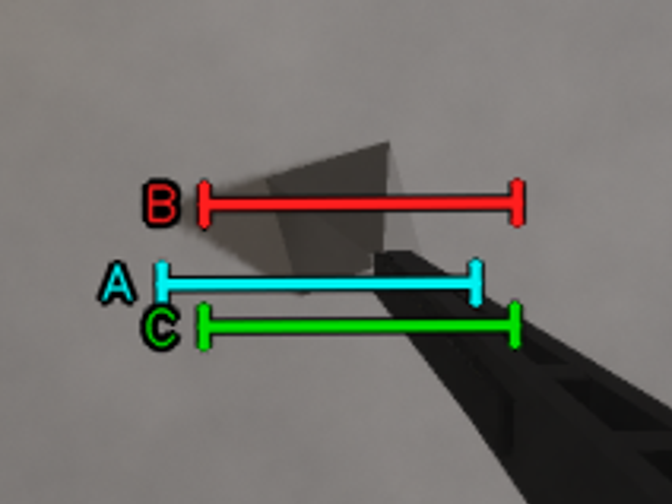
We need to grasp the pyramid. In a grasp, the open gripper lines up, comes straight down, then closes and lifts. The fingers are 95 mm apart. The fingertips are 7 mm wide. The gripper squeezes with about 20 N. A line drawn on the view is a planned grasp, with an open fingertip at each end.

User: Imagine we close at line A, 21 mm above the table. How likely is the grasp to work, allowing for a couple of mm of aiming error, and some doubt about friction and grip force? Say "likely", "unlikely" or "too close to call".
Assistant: unlikely
